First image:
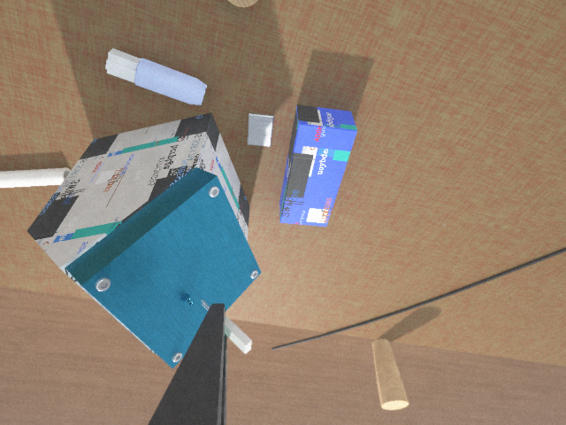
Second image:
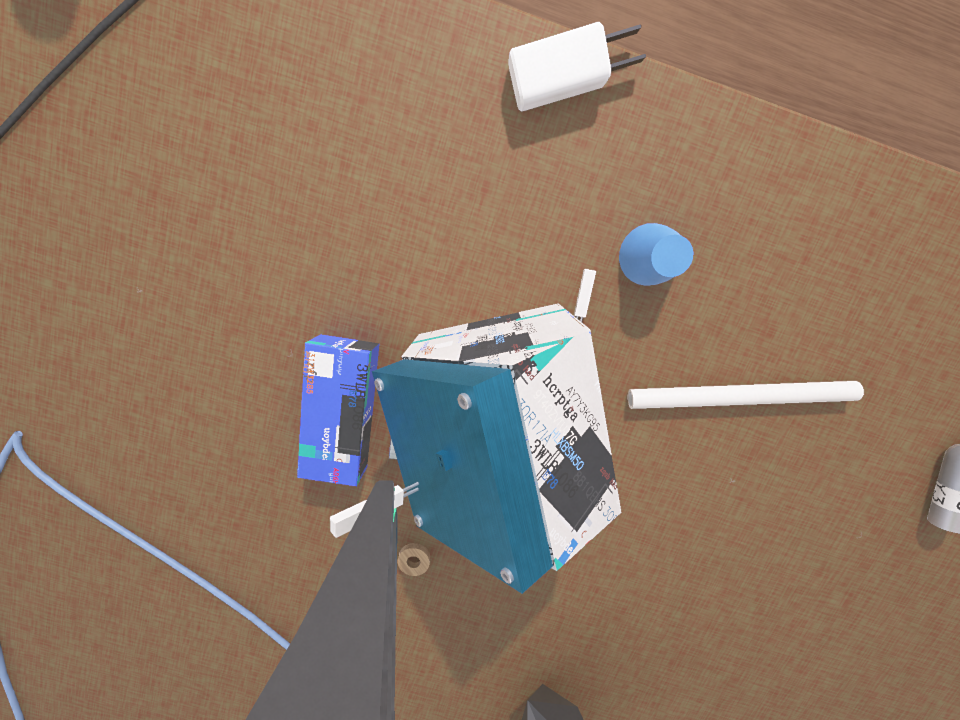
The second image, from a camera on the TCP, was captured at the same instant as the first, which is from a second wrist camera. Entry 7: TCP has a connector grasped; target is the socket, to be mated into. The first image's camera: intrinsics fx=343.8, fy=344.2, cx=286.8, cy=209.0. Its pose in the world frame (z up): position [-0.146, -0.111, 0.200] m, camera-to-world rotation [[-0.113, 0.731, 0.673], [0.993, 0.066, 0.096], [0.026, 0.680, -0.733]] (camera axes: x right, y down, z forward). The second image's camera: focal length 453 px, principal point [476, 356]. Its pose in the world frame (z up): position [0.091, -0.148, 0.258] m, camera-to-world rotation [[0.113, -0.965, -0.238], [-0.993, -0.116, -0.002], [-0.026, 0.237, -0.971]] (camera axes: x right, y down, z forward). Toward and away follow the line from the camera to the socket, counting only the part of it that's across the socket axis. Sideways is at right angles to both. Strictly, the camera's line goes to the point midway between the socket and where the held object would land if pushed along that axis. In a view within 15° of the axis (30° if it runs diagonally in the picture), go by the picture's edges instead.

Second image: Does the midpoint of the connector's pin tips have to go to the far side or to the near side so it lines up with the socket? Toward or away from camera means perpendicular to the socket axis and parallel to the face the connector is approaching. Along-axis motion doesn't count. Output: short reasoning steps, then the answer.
The second image: tip at [417, 486], socket at [440, 462]
The first image: tip at [202, 302], socket at [189, 302]
Let g be the gap along the axis, d the offset away from the second image's camera, and s the offset downward in the second image
s ≈ 3.5 mm
In the second image it looks 11.4 mm out along the axis: 0.9 g + 0.44 d = 11.4
In the first image it looks -3.4 mm across the axis (down is positive): -0.94 d + 0.34 s = -3.4
Solving: g = 10.3 mm, d = 4.9 mm
Final answer: Near side
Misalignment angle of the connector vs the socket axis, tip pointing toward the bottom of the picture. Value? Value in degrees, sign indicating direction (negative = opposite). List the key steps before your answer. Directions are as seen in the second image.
Tip at [417, 486]
30 mm back along its center line: [343, 522]
If it were straight, that would be at [342, 529]
The difference has a component of 6.1 px toward the top of the picture
At about 3.11 px/mm, that's 6.1 / 3.11 = 2.0 mm
Its back end leans asin(2.0 / 30) = 4° that way, so its tip points toward the bottom of the picture
Final answer: 4
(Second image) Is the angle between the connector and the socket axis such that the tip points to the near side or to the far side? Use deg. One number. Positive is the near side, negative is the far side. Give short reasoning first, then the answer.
If it were straight, the connector would be seen about 68° from end-on
It's seen about 61° from end-on
Its back end leans 68 - 61 = 7° to the near side, so its tip points to the far side
Final answer: -7
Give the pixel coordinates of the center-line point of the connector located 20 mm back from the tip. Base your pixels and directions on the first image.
[228, 327]
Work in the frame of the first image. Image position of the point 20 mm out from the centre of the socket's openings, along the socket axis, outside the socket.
[214, 322]
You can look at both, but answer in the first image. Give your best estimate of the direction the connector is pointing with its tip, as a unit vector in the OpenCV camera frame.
[-0.73, -0.43, 0.53]
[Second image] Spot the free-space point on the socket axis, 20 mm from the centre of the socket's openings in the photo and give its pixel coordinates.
[395, 487]
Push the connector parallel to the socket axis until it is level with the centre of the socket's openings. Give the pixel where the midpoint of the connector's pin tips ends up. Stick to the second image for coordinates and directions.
[440, 473]
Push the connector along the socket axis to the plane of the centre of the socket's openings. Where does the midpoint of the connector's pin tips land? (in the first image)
[189, 292]
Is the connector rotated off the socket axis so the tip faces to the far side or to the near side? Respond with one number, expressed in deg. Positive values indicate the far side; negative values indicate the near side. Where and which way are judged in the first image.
-6
